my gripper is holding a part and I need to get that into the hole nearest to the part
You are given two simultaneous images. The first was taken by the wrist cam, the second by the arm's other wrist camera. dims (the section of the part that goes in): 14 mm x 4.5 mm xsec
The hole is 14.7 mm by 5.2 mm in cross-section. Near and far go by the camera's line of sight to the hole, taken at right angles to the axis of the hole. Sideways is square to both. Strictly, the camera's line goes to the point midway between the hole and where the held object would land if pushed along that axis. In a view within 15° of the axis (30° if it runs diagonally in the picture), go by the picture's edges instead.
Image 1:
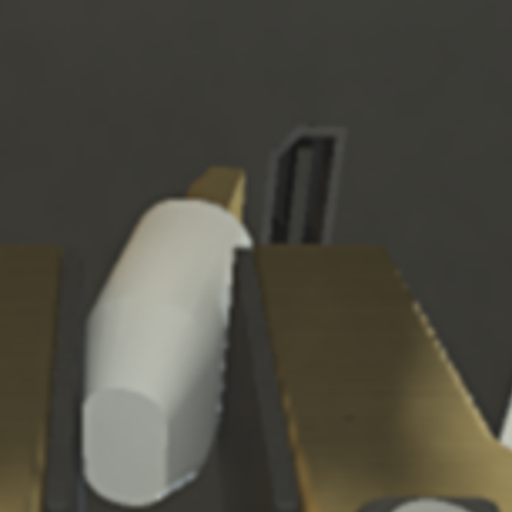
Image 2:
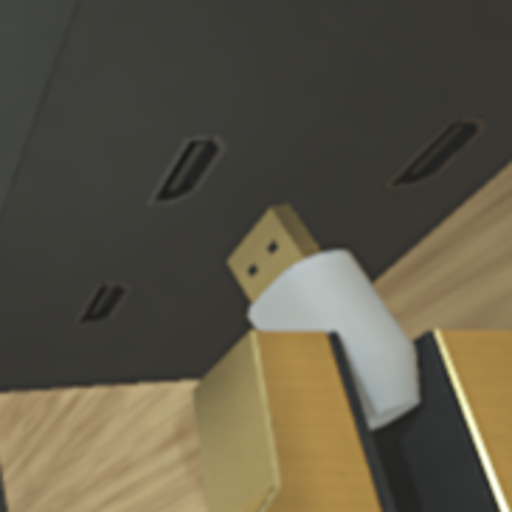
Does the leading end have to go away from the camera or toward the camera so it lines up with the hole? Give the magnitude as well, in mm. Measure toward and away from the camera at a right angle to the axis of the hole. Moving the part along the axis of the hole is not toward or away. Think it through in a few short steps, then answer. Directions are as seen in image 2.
Image 2: leading end at (261, 231), hole at (188, 171)
Image 1: leading end at (214, 236), hole at (300, 205)
Let g be the gap along the axis, d the offset away from image 2's camera, and s the offset to the right in image 2
s ≈ 6.1 mm
In image 2 it looks 11.6 mm out along the axis: 0.86 g + 0.52 d - 0.01 s = 11.6
In image 1 it looks 1.7 mm out along the axis: 0.48 g - 0.82 d + 0.3 s = 1.7
Solving: g = 9.9 mm, d = 6.0 mm
Final answer: 6.0 mm toward

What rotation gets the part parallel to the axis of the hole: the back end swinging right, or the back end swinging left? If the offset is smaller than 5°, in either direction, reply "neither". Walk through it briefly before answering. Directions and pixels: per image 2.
Leading end at (261, 231)
20 mm back along its center line: (339, 351)
If it were straight, that would be at (310, 356)
The difference has a component of 30.3 px right
At about 8.7 px/mm, that's 30.3 / 8.7 = 3.5 mm
Its back end leans asin(3.5 / 20) = 10° that way, so its leading end points left
Final answer: Left

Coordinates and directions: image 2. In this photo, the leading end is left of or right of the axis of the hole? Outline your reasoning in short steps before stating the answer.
Leading end at (261, 231), hole at (188, 171)
Gap along the axis ≈ 10.0 mm
Pushed straight in, it lands at (239, 175)
Its miss has a component of 46.8 px right
Scale that way ≈ 7.63 px/mm
Offset = 46.8 / 7.63 = 6.1 mm
Final answer: Right

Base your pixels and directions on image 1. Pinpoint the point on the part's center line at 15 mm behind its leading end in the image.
(175, 329)

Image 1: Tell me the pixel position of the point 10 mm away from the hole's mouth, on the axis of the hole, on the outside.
(306, 258)

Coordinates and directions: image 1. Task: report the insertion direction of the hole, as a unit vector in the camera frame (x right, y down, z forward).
[0.08, -0.63, 0.77]

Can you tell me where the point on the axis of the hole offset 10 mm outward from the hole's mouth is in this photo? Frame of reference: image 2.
(208, 227)

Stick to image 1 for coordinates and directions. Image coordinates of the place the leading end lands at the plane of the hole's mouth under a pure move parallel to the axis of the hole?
(215, 184)
